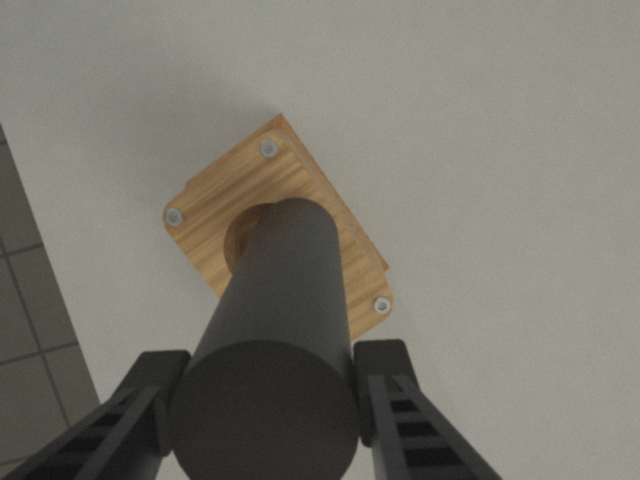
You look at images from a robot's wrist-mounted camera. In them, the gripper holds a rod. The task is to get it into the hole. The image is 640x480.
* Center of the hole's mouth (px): (270,249)
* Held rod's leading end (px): (296,238)
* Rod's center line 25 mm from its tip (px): (293,258)
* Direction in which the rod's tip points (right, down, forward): [0.00, -0.24, 0.97]
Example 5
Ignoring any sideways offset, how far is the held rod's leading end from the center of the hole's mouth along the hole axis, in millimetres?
Can't tell exactly when looking along the axis: probably 0 to 21 mm. A look from the side would help.
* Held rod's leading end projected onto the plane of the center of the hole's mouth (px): (297,236)
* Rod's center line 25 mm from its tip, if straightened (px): (293,257)
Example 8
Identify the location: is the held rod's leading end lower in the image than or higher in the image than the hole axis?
Higher
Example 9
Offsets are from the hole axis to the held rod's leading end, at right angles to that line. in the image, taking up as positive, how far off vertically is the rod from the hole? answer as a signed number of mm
+4.9 mm
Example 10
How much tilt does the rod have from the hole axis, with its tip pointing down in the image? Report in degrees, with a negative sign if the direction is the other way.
-0.8
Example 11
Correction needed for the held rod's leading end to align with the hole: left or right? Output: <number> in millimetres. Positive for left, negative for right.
+9.3
